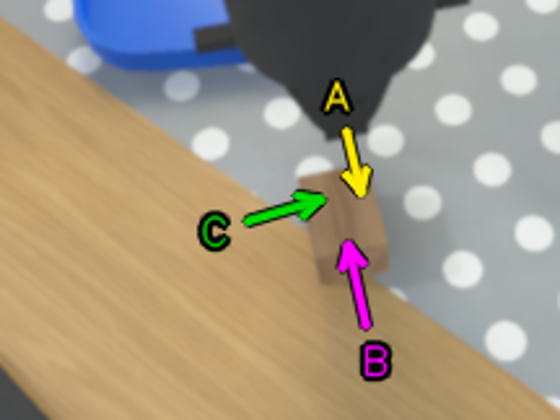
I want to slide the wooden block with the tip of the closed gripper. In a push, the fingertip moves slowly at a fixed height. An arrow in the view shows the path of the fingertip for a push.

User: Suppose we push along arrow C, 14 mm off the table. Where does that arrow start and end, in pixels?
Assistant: From (247, 221) to (320, 199)

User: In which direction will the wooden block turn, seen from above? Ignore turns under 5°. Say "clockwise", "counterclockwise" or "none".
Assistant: clockwise
